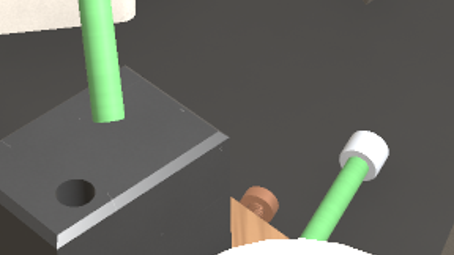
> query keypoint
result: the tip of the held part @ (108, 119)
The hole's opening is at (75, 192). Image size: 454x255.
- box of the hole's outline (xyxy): [55, 179, 95, 206]
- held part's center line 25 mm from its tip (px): (95, 12)
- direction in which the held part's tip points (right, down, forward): [0.12, 0.99, 0.05]
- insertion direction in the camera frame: [0.04, 0.81, 0.58]
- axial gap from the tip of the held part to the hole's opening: 27.4 mm
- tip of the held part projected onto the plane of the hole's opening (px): (114, 205)

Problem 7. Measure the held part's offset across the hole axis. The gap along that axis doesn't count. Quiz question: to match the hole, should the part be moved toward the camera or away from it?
Away from it

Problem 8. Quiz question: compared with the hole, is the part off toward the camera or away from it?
Toward it

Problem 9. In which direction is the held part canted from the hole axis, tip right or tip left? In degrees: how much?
right, 3°

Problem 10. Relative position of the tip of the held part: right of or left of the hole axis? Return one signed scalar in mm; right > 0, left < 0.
9.1

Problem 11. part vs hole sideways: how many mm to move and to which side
9.1 mm, left

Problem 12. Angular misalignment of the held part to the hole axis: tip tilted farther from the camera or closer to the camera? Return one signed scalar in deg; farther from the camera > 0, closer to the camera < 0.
-33
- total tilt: 33°
